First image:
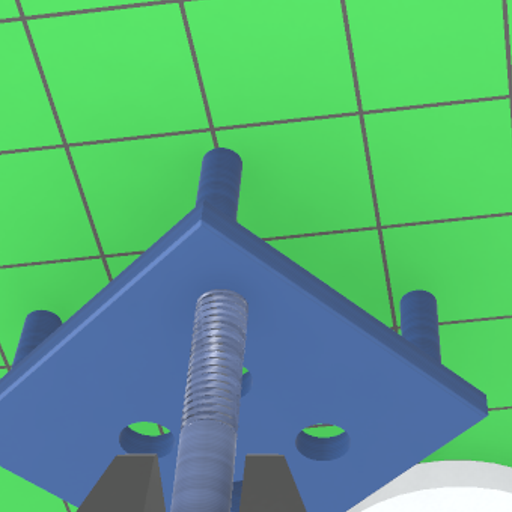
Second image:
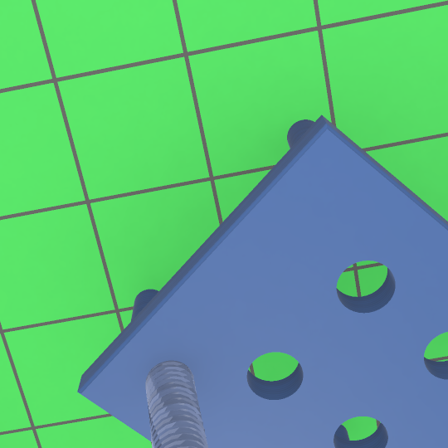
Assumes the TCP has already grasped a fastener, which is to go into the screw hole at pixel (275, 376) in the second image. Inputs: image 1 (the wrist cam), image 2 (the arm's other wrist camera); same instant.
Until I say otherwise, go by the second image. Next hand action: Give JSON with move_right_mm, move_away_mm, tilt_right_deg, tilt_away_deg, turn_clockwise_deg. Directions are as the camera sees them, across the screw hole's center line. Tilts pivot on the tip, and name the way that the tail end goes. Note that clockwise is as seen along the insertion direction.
{"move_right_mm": 12.9, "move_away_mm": 0.4, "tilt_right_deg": -8, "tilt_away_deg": -1, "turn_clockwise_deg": 0}
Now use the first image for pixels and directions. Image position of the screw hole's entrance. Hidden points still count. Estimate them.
(223, 380)
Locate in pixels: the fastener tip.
(222, 304)
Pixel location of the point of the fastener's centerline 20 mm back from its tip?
(206, 460)
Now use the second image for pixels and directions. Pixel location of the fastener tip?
(169, 380)
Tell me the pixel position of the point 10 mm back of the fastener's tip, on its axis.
(178, 436)
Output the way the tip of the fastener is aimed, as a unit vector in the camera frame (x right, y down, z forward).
[-0.15, -0.31, 0.94]
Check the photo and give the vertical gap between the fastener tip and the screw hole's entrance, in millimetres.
0.5 mm
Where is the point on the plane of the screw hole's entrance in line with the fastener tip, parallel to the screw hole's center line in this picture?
(169, 377)
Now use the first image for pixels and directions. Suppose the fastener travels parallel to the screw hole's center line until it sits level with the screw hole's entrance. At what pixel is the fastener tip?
(223, 301)
